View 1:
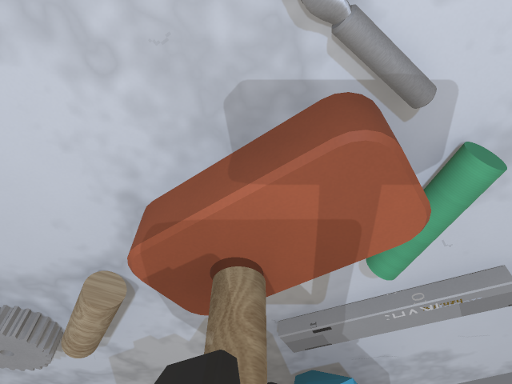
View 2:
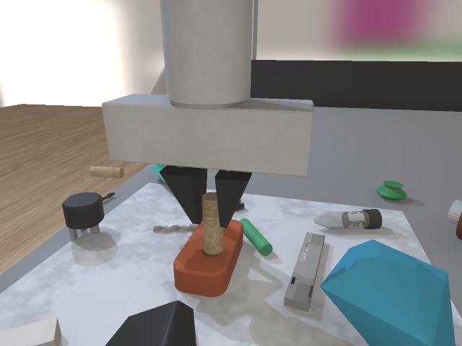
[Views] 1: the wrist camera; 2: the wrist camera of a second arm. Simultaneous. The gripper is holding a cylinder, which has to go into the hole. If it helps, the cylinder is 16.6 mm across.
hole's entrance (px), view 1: (236, 274)
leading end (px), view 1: (239, 282)
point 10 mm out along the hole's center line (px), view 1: (235, 302)
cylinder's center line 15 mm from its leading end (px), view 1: (236, 328)
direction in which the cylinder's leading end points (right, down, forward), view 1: [0.01, -0.65, 0.76]
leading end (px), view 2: (213, 249)
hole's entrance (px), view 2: (211, 251)
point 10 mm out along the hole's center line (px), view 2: (211, 241)
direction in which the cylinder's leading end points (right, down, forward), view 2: [-0.01, 0.94, 0.35]
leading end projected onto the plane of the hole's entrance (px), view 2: (213, 251)
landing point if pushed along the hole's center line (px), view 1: (239, 276)

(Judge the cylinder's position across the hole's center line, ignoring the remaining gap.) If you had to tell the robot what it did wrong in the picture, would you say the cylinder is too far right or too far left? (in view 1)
I'd say it's too far right.

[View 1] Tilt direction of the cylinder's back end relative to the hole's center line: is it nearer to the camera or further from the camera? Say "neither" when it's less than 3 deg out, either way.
neither

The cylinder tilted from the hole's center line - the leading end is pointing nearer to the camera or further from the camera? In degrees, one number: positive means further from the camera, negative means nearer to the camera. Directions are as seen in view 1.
0

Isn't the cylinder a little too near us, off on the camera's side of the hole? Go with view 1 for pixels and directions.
No
